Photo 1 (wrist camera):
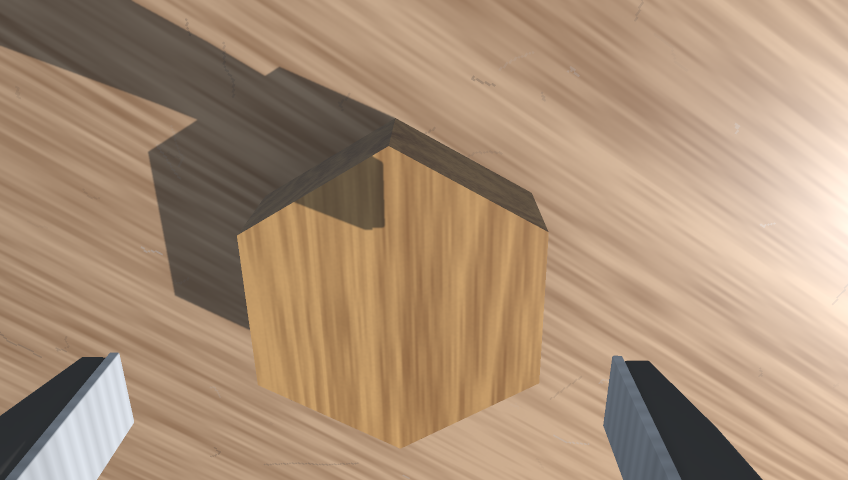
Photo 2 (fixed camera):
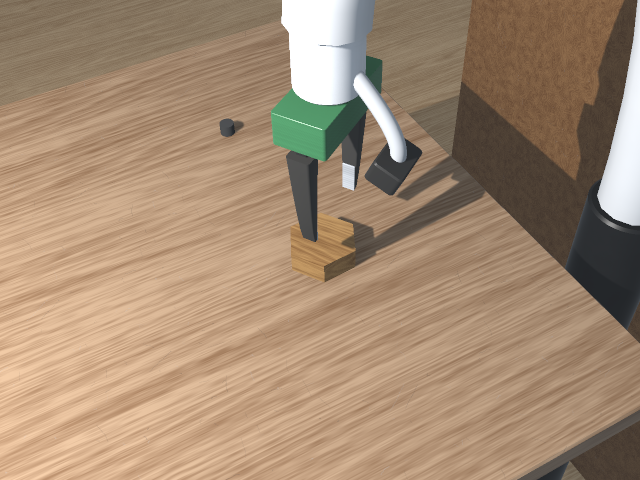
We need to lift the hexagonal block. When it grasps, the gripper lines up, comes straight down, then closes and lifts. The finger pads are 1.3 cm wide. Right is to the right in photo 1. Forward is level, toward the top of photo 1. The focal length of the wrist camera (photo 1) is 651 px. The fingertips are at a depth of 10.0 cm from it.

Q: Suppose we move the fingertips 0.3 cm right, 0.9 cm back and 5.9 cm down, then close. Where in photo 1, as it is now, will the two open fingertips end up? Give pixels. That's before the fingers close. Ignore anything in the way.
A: (249, 274) and (554, 276)

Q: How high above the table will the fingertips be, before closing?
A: 0.5 cm

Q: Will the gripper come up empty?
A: No.

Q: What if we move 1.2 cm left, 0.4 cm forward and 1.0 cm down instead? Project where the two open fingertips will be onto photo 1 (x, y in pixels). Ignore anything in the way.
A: (76, 331) and (522, 333)

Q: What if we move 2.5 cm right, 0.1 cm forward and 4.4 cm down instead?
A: (329, 262) and (674, 263)

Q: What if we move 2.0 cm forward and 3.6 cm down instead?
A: (189, 192) and (572, 193)

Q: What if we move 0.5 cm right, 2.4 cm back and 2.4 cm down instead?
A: (227, 414) and (590, 417)

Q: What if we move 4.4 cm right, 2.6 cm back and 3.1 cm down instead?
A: (417, 404) and (767, 407)

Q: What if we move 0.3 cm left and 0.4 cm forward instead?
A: (104, 367) and (590, 370)
